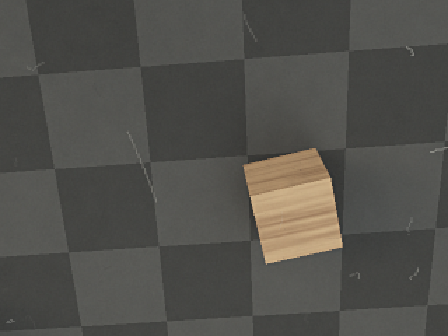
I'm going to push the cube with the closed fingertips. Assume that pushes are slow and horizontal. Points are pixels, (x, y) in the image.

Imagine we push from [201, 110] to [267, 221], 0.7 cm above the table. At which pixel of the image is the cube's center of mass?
[291, 204]

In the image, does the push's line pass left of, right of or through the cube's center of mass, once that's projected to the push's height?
Left of it

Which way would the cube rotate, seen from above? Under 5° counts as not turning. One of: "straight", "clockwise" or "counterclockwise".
counterclockwise
